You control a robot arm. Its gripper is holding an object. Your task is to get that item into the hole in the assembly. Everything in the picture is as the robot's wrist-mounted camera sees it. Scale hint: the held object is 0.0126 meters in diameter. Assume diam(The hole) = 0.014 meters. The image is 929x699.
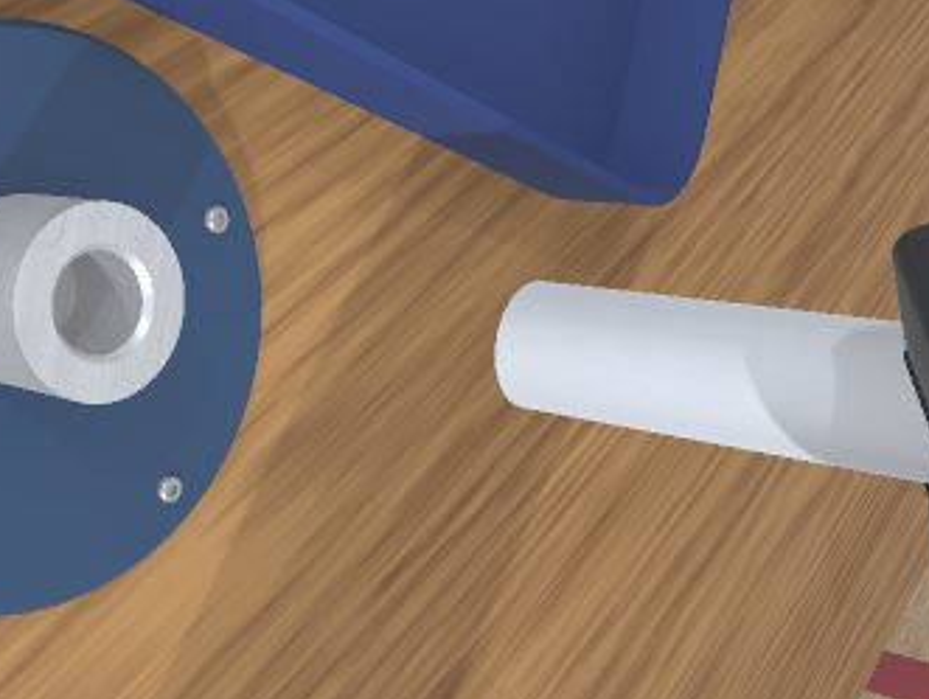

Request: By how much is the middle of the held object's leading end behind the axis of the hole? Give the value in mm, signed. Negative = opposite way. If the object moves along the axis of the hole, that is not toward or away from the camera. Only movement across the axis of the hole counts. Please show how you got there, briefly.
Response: Tip at (533, 344), hole at (104, 304)
Gap along the axis ≈ 69.3 mm
Pushed straight in, it lands at (99, 277)
Its miss has a component of 8.6 px toward the viewer
Scale that way ≈ 6.4 px/mm
Offset = 8.6 / 6.4 = 1.3 mm
So: -1.3

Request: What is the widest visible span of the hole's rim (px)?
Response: 106 px

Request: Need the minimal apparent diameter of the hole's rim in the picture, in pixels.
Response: 88 px

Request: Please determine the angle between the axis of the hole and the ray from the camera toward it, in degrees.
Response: 37°

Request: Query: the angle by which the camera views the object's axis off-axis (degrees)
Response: 56°

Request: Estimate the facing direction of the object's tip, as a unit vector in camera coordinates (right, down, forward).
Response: [-0.80, -0.17, 0.57]

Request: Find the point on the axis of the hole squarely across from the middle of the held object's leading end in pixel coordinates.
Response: (534, 379)

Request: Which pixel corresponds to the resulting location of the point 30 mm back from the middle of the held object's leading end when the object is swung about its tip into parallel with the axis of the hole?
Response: (821, 389)
